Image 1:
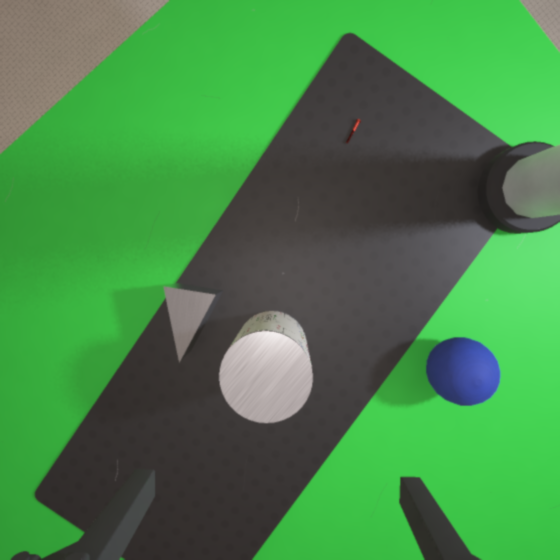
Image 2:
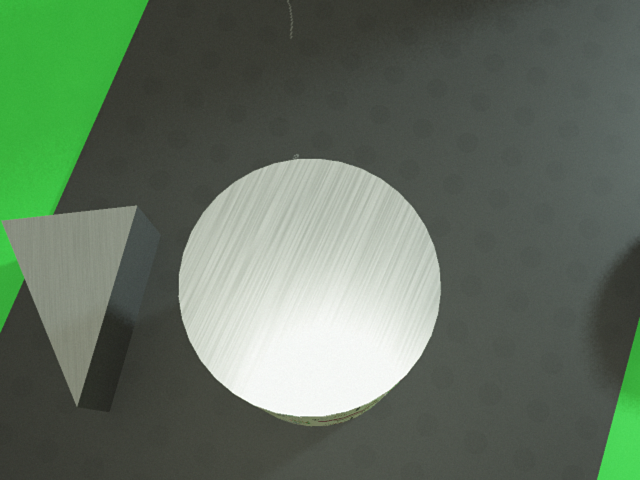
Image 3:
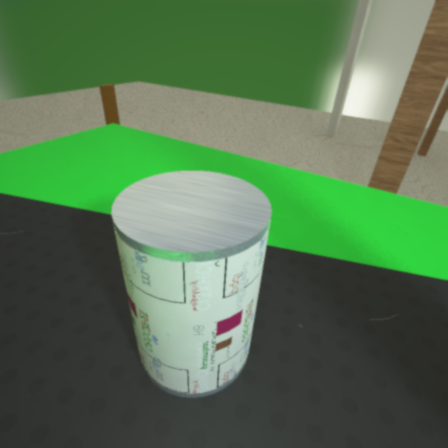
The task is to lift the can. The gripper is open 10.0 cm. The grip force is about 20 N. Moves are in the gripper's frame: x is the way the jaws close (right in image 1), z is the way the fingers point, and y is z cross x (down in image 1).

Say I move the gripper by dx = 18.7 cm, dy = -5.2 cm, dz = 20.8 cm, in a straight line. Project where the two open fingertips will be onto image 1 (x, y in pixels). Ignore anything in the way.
(429, 301) and (536, 303)

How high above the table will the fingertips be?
4.5 cm

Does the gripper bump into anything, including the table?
No.

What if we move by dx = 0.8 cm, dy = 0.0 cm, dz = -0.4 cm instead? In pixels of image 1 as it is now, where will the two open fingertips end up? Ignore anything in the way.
(172, 489) and (423, 496)

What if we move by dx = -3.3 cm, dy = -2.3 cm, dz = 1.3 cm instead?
(92, 414) and (317, 419)
